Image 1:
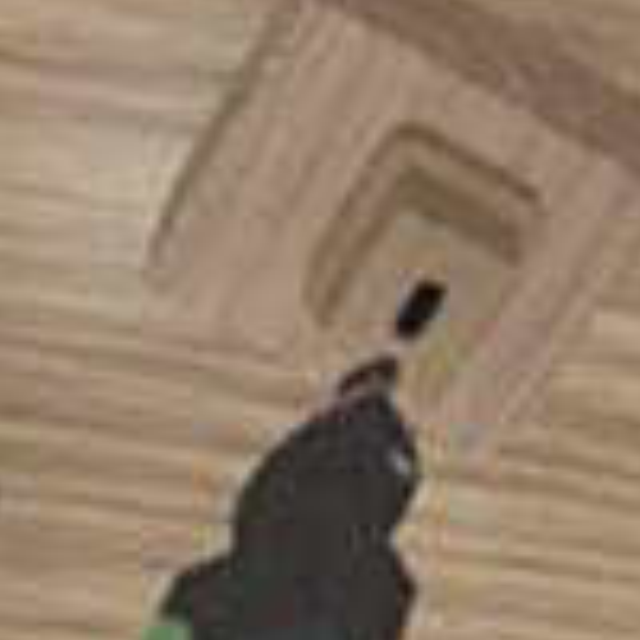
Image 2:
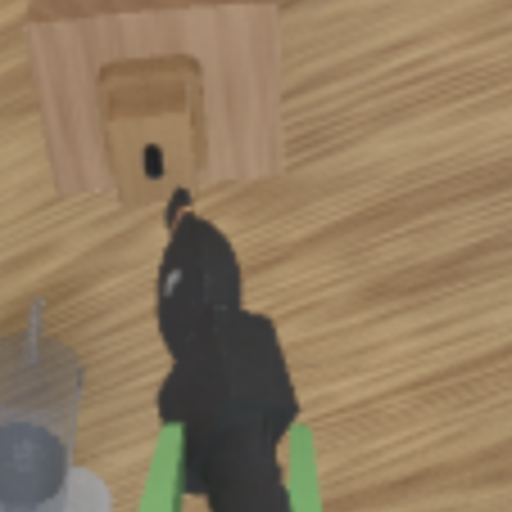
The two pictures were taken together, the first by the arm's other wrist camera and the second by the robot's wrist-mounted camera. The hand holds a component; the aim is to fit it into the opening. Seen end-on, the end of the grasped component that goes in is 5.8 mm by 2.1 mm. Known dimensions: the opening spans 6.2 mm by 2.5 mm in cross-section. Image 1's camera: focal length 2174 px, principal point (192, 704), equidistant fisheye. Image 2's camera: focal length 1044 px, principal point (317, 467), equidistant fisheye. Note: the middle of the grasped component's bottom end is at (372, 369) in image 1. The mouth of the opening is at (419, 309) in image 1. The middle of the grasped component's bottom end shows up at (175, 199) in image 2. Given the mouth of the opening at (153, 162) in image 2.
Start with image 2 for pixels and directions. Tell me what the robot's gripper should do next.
Tilt the component's rear end 6° to the left and 2° away from the viewer, pivoting on its tip. Roll it 30° anticlockwise, as seen from its rear end. Move the component 3 mm to the left and 2 mm away from the viewer. Then push it straight in.
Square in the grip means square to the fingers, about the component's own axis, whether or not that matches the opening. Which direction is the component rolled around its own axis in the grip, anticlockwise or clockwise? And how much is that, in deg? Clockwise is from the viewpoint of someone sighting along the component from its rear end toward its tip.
Clockwise, 29°
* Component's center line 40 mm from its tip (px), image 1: (276, 630)
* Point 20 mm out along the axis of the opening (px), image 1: (413, 422)
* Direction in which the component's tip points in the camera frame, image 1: [0.23, -0.57, 0.79]
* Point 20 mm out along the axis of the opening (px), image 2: (153, 244)
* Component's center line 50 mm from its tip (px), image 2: (237, 461)
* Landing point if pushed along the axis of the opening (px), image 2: (174, 152)
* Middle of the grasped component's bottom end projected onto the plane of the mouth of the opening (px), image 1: (377, 304)
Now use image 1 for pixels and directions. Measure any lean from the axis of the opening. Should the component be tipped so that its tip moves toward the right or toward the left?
Its tip should move toward the left.
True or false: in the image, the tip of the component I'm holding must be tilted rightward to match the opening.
False
